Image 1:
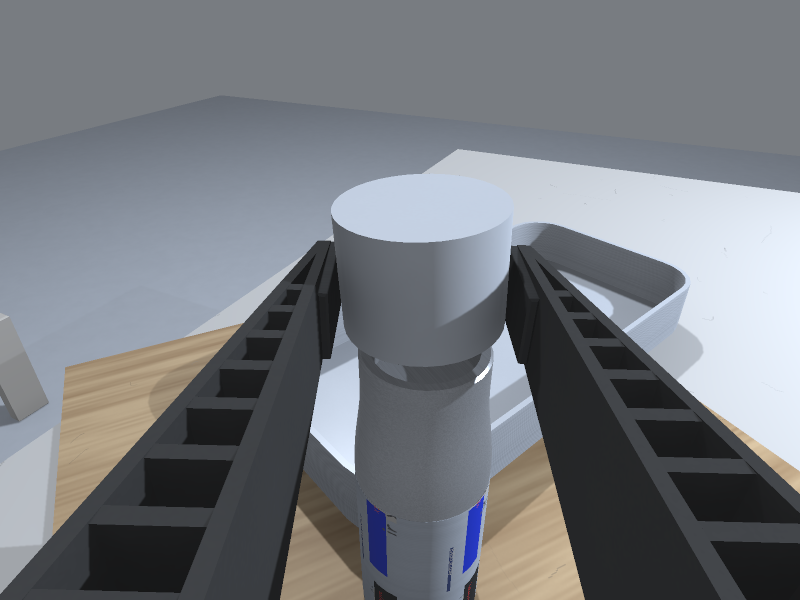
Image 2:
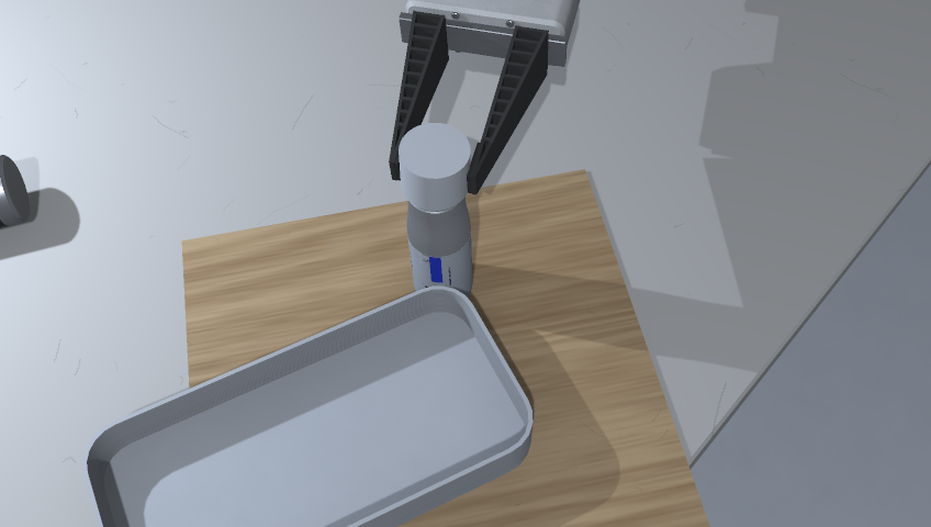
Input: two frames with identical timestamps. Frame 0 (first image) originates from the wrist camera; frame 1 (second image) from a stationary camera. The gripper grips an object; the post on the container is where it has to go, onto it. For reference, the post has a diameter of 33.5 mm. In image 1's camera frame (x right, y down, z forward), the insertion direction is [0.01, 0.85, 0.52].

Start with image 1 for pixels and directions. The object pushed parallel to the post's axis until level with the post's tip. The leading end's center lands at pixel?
[422, 343]

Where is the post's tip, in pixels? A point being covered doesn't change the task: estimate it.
[425, 347]

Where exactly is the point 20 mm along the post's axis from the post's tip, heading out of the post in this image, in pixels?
[427, 277]

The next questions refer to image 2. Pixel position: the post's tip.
[435, 189]

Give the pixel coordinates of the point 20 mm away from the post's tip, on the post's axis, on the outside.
[434, 167]

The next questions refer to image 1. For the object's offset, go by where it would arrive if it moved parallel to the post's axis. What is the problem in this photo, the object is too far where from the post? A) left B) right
A

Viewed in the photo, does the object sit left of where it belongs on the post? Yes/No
Yes

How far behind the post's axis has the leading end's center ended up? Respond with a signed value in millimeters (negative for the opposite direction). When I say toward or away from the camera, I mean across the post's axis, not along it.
1.6

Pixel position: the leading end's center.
[423, 317]

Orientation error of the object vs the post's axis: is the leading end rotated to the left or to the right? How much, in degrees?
2° right

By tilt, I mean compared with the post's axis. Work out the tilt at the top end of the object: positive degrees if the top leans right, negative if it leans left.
-2°

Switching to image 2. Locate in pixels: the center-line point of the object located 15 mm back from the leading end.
[434, 166]

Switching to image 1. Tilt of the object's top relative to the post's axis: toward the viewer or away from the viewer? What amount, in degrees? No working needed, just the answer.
0°

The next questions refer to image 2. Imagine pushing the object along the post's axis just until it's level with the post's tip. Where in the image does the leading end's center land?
[435, 191]

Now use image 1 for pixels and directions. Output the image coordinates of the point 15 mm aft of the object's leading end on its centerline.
[422, 262]

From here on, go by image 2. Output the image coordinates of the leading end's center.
[435, 183]
